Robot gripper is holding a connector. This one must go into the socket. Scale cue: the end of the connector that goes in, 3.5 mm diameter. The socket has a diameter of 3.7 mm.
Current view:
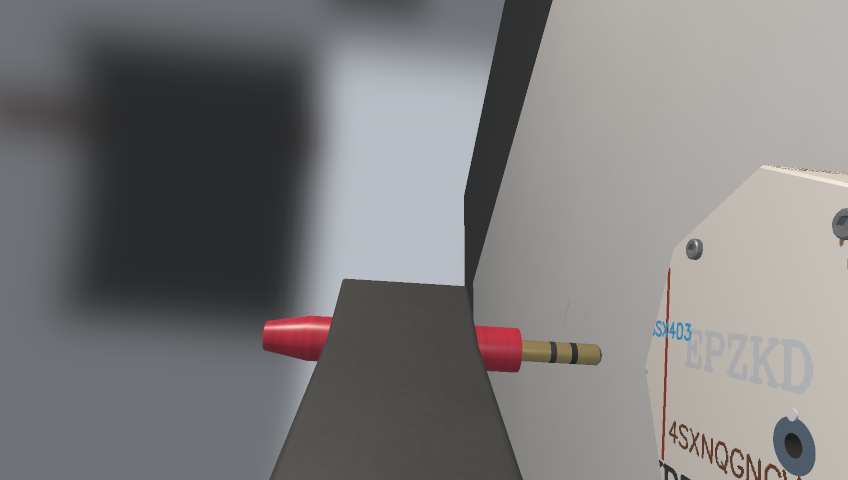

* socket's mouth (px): (793,445)
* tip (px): (598,354)
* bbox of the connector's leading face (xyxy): [596, 347, 601, 362]
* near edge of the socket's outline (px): (802,447)
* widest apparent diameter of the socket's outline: 26 px
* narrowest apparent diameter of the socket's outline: 17 px

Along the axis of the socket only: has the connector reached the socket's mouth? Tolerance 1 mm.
no
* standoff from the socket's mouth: 28 mm
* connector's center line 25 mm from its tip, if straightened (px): (452,342)

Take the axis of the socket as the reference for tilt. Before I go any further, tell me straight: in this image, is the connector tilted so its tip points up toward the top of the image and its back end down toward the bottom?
Yes

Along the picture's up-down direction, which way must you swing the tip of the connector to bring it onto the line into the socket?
Downward

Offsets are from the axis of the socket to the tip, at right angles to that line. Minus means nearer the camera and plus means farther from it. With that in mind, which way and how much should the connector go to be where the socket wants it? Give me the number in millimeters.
-5 mm

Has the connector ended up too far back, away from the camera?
Yes
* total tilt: 2°
